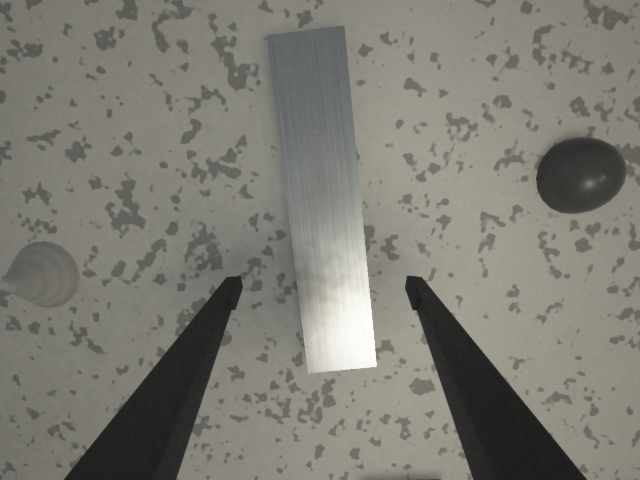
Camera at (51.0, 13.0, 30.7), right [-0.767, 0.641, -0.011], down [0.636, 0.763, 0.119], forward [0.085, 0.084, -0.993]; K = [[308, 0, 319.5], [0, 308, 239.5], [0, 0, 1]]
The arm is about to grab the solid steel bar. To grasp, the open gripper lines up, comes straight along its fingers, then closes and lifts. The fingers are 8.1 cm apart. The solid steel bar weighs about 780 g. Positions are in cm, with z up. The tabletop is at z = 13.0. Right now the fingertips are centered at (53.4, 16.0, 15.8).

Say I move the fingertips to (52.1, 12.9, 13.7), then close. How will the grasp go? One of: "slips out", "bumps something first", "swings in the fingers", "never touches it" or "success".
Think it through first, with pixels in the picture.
Open fingertips: (234, 214) and (381, 214)
Their height above the table: 0.7 cm
Way in: clear.
The fingers overlap it by 1.0 cm from their tips.
Width at the pads: 3.8 cm
Once gripped, the pads press on it head-on.
Weight: about 780 g
Center of mass: (324, 210)
The pads can hold that.
Answer: success
